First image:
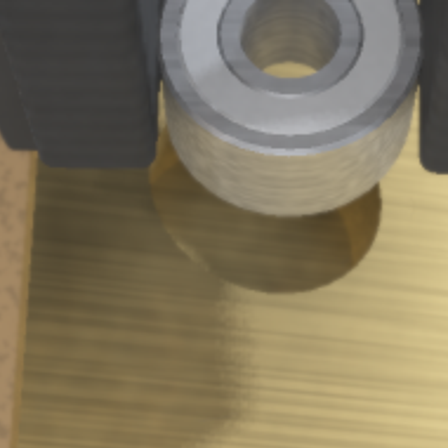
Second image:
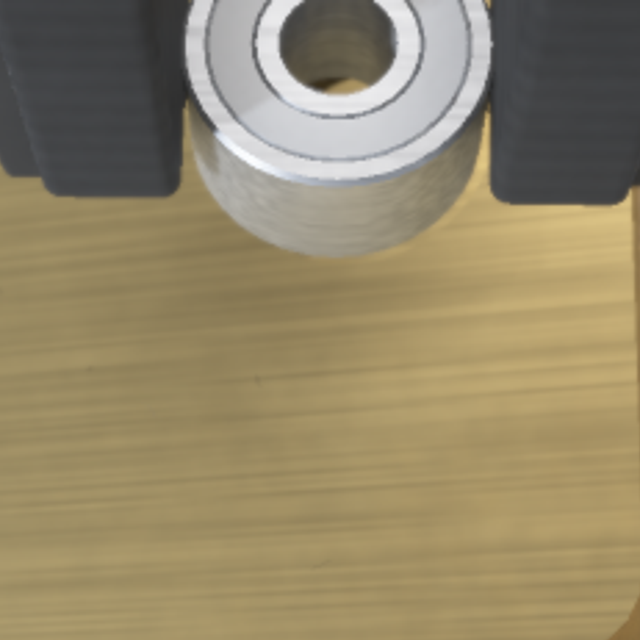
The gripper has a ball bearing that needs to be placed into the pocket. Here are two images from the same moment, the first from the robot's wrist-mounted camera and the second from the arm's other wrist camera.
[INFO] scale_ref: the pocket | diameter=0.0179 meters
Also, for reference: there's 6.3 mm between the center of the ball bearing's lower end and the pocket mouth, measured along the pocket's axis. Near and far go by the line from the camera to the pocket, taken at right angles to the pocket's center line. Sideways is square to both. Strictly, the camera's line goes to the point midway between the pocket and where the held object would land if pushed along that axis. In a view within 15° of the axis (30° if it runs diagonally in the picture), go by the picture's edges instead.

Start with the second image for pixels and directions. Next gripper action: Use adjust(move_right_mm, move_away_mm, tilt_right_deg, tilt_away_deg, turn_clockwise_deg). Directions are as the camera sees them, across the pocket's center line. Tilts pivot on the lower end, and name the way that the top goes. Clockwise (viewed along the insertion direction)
adjust(1.1, 2.6, -14, 1, 0)
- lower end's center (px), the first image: (288, 104)
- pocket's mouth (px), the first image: (267, 187)
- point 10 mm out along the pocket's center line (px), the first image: (300, 104)
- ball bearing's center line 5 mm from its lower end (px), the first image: (289, 61)
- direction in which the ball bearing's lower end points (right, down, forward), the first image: [0.01, 0.24, 0.97]
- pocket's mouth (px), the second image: (358, 133)
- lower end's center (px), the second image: (336, 125)
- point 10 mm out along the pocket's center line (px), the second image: (324, 50)
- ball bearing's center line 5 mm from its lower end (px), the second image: (337, 75)
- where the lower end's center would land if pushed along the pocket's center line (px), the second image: (357, 173)
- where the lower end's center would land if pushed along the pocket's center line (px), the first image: (268, 156)
